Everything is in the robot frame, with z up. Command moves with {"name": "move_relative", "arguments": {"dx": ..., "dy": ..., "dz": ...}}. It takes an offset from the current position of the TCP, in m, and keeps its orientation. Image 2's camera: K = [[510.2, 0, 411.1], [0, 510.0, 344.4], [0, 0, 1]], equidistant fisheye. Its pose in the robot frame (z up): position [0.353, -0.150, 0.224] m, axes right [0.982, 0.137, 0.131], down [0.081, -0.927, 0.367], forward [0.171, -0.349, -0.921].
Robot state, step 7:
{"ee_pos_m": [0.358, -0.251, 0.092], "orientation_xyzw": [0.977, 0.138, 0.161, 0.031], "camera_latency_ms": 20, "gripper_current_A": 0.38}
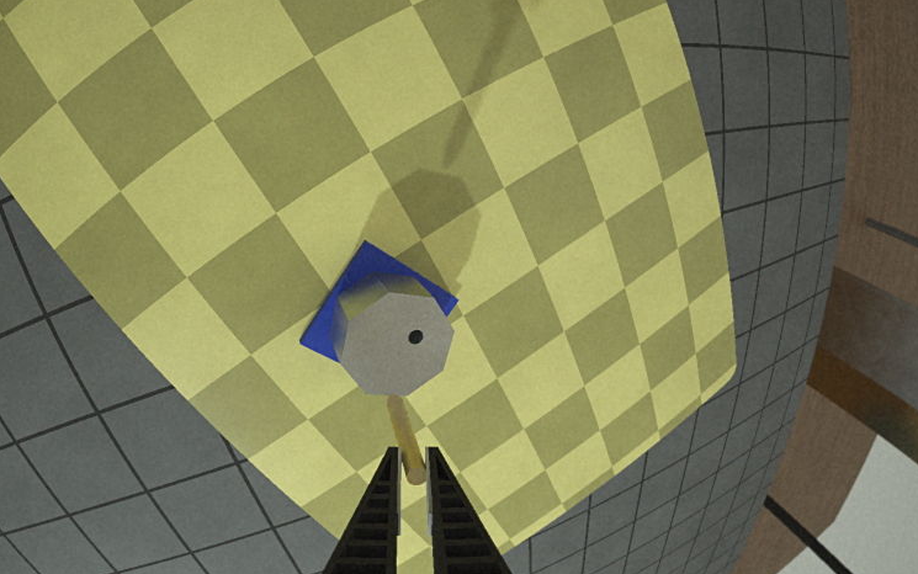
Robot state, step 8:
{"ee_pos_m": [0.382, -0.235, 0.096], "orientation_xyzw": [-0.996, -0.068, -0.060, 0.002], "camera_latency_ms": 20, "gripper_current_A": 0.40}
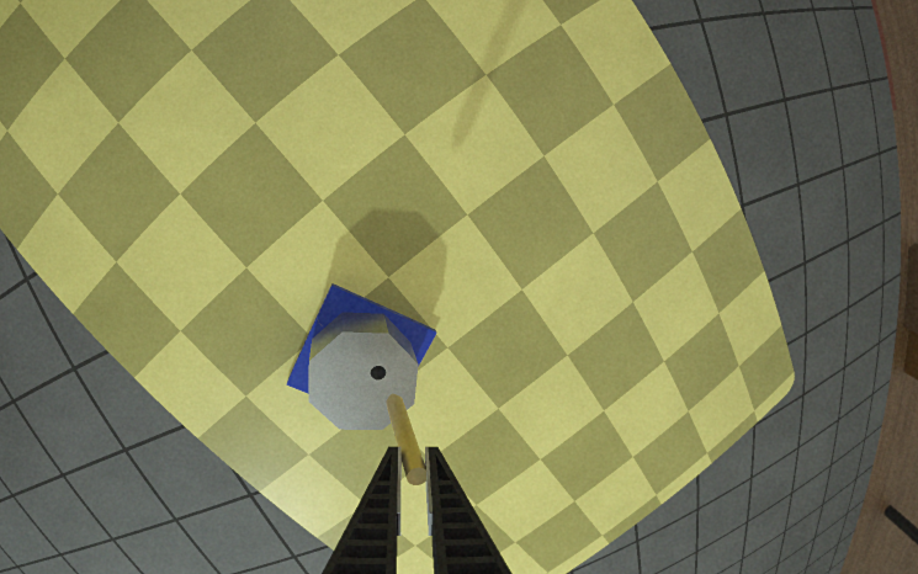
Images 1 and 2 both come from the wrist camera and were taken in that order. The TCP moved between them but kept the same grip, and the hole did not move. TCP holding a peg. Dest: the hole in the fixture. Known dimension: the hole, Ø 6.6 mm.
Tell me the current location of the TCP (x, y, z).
[0.382, -0.235, 0.096]

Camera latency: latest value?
20 ms

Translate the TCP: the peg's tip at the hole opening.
{"name": "move_relative", "arguments": {"dx": -0.003, "dy": -0.003, "dz": -0.028}}

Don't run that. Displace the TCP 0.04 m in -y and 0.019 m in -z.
{"name": "move_relative", "arguments": {"dx": 0.000, "dy": -0.040, "dz": -0.019}}
